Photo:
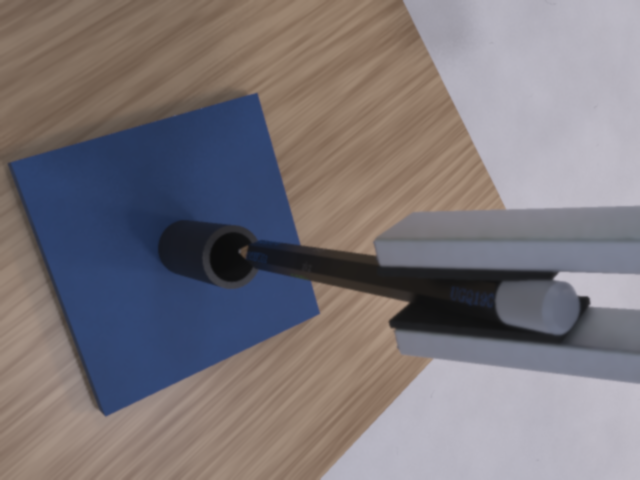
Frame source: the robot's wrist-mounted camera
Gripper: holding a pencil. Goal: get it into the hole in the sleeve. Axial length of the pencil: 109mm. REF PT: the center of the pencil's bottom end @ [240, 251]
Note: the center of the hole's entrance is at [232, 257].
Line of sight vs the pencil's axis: 25 degrees
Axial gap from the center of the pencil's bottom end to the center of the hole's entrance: 0.2 mm
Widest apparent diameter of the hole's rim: 50 px
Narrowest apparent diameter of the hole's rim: 46 px
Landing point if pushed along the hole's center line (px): [239, 251]
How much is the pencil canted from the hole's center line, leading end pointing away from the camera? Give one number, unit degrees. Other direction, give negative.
0
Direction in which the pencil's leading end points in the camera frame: [-0.52, -0.06, 0.85]
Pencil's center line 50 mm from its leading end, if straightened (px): [339, 268]
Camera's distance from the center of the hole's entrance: 19.5 cm
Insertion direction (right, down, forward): [-0.52, -0.06, 0.85]
